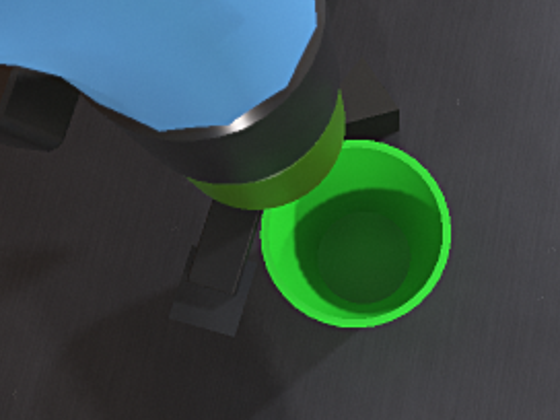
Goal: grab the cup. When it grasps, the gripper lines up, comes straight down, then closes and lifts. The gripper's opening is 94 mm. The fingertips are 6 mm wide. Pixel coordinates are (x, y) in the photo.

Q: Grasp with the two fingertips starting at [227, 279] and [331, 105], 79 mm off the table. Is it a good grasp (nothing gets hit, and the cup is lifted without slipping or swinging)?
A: No
